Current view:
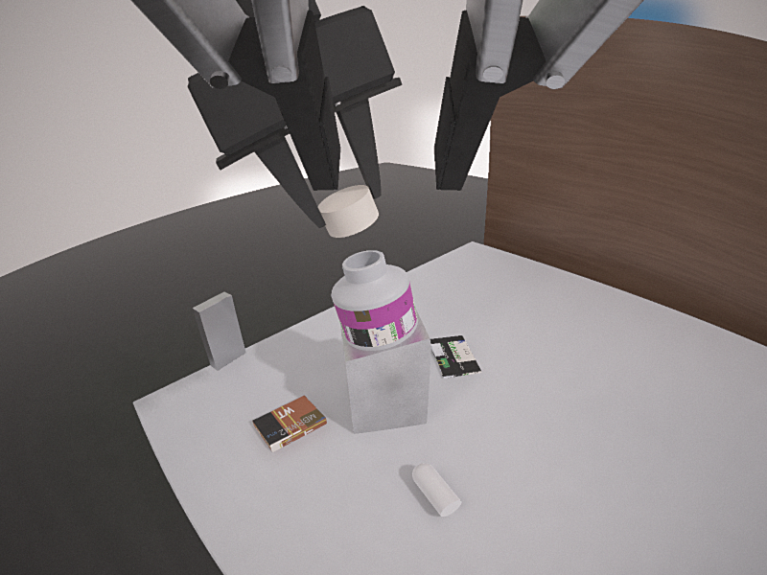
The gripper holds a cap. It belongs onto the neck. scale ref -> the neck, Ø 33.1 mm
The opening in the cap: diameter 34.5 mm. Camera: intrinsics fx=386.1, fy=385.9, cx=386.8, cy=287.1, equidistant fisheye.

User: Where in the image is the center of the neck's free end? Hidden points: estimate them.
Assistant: x=362, y=259

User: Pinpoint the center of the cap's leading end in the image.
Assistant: x=353, y=222

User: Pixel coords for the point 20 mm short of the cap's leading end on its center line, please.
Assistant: x=343, y=199

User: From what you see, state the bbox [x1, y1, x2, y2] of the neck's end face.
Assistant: [342, 250, 382, 269]

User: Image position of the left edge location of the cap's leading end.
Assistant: x=328, y=232

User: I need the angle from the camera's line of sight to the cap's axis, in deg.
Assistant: 66.9°

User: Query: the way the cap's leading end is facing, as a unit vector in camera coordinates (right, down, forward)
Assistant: [0.33, 0.76, 0.56]

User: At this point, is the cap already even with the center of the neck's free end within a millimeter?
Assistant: no

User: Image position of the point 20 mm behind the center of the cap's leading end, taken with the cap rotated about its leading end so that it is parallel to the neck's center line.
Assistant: x=346, y=197

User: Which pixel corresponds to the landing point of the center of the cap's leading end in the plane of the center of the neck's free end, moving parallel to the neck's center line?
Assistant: x=363, y=260

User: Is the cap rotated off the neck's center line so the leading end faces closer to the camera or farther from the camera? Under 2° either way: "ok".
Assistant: farther

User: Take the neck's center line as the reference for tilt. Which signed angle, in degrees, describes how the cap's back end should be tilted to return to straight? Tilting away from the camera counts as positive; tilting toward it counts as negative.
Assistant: +5.1°

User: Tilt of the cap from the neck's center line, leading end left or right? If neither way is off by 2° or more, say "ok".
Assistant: right

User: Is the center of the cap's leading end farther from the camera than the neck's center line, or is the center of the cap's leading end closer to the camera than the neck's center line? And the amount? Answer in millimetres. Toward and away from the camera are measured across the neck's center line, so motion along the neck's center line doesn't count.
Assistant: closer, 1.9 mm

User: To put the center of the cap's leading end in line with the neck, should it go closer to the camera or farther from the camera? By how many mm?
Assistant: farther, 1.9 mm
